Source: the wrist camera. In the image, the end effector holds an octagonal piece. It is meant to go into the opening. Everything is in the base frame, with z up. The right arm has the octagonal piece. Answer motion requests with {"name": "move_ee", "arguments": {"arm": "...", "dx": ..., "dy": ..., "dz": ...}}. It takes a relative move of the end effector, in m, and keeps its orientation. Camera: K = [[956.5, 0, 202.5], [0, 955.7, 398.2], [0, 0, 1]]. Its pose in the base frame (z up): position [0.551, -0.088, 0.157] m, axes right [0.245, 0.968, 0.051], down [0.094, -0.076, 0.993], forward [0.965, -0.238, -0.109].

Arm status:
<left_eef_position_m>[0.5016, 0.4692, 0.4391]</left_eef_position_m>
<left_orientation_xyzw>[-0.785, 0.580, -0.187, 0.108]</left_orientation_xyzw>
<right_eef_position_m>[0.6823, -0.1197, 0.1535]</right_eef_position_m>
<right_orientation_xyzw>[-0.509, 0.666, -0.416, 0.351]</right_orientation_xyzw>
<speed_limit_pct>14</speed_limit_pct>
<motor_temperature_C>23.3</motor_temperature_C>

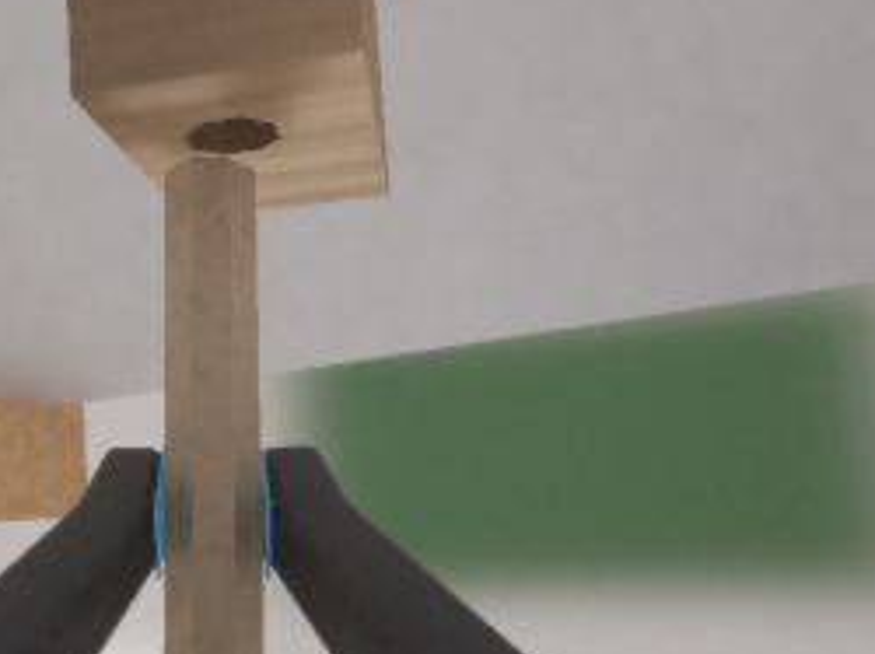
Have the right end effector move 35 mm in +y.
{"name": "move_ee", "arguments": {"arm": "right", "dx": 0.0000, "dy": 0.0350, "dz": 0.0000}}
